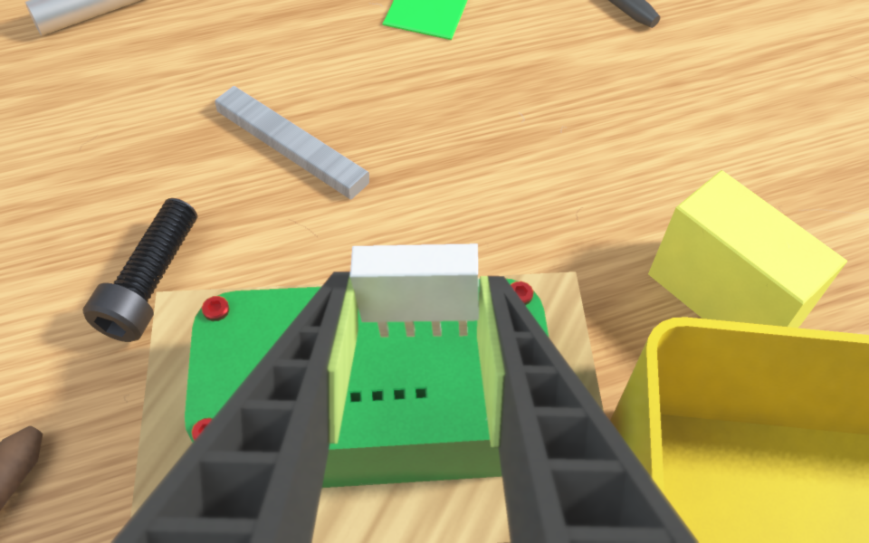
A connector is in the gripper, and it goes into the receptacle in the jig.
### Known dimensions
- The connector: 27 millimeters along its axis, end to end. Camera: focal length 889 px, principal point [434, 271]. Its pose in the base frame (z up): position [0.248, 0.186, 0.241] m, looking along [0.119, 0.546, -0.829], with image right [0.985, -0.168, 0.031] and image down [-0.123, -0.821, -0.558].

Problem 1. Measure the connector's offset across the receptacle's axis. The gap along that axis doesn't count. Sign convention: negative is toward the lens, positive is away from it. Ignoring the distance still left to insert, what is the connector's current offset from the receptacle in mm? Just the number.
-6
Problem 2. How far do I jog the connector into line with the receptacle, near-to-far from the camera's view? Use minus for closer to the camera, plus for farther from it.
+6 mm
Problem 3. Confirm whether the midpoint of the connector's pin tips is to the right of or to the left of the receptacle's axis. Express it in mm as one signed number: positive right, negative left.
7
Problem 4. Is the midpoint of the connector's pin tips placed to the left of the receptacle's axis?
No
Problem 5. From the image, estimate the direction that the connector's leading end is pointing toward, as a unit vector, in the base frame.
[0.09, 0.02, -1.00]
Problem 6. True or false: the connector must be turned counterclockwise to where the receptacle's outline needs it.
True
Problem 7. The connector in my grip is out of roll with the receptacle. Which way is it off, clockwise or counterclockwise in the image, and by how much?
Clockwise, by 5°.
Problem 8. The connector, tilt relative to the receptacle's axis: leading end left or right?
Right
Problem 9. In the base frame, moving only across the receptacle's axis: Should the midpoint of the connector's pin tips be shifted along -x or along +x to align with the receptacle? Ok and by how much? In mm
-x, 7 mm
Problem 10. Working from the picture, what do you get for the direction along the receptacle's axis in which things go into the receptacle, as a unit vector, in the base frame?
[0.00, 0.00, -1.00]
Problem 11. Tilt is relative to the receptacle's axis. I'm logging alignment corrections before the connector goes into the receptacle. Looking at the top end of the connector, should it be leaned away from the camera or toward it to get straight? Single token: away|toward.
away
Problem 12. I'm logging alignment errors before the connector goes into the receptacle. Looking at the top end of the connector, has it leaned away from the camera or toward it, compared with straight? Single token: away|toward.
toward
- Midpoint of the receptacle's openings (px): [388, 394]
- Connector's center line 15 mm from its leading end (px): [418, 293]
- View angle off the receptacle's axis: 26°
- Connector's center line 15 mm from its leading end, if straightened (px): [425, 291]
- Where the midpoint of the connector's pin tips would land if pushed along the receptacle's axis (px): [420, 416]
